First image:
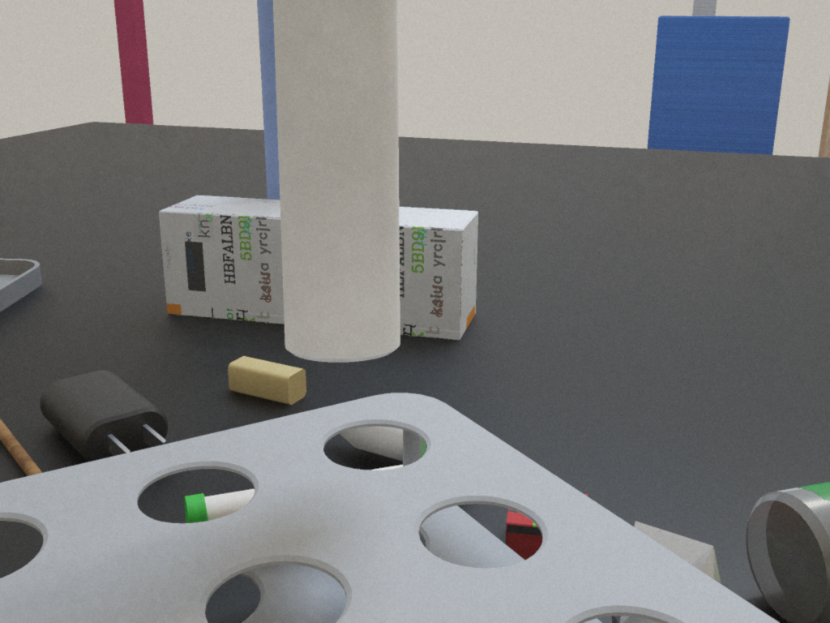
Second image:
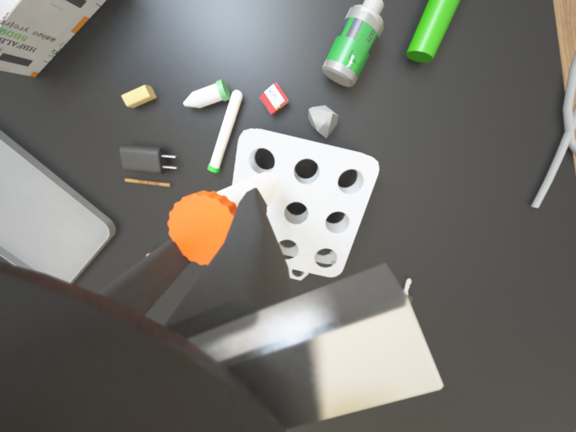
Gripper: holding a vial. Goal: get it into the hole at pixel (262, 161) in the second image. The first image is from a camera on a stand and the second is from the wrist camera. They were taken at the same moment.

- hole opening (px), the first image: [375, 443]
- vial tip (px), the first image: [342, 348]
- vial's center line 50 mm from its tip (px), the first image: [337, 110]
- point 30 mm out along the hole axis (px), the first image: [374, 327]
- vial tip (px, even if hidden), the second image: [267, 186]
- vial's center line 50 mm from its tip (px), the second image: [250, 198]
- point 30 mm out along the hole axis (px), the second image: [256, 166]
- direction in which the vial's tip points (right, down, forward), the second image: [0.14, -0.28, 0.95]
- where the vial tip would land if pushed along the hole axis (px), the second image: [271, 178]
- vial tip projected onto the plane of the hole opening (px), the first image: [345, 480]
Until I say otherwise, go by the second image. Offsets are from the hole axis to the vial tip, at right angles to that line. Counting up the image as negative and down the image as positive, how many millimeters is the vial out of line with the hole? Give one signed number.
+17.0 mm
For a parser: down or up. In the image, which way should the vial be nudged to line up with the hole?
up
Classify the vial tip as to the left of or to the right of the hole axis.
right
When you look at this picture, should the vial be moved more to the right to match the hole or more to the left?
left
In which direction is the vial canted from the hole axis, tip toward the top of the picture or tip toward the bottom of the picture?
down
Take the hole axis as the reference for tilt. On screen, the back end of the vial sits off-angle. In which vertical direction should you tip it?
Down
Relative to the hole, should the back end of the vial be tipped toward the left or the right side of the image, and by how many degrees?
Toward the right side, 5.1 degrees
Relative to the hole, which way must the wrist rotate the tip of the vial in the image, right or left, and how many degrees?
Left, 5.1 degrees
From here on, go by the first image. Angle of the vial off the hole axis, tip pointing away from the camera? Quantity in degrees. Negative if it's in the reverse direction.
-6.5
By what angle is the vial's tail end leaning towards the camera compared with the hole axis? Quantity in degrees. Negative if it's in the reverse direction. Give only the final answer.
-6.5
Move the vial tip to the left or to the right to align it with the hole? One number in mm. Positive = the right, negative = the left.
7.0
